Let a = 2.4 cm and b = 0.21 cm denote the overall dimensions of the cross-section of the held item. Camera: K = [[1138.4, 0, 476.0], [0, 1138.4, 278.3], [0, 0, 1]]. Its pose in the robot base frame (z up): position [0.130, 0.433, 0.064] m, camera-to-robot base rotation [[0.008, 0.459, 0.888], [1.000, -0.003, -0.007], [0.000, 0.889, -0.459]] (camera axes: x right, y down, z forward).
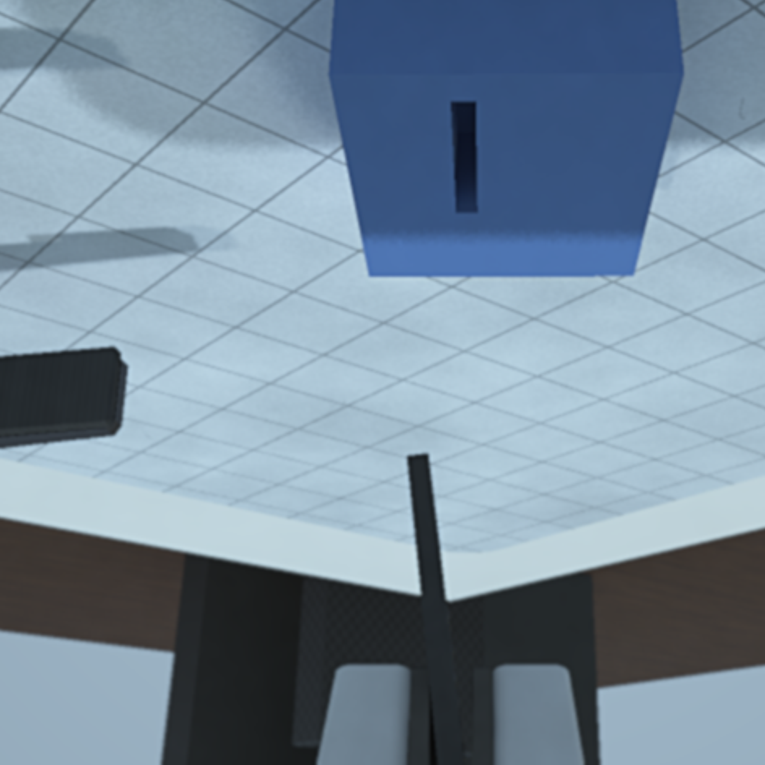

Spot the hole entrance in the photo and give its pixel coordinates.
[465, 161]
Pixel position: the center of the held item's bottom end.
[424, 498]
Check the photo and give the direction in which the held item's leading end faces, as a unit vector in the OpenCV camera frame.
[-0.13, -0.85, 0.51]
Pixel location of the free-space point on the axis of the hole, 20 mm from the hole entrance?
[464, 307]
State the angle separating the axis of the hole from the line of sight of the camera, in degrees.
57
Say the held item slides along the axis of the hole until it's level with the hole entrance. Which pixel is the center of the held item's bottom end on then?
[432, 135]
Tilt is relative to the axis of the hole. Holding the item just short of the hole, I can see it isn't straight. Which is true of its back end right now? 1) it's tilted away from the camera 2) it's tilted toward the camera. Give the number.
2
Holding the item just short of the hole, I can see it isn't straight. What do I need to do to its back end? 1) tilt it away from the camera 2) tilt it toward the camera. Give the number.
1
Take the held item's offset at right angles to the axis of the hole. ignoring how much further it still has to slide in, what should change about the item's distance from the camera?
make it farther
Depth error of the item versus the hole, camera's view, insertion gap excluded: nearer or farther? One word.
nearer
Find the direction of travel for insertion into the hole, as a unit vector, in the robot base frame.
[0.00, 0.00, -1.00]
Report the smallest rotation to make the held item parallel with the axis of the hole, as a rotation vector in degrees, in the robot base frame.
[7, 4, 0]
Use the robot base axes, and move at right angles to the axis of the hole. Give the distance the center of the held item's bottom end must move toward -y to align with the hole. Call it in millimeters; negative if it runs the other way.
-3.8
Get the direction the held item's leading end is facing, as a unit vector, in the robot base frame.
[0.06, -0.13, -0.99]
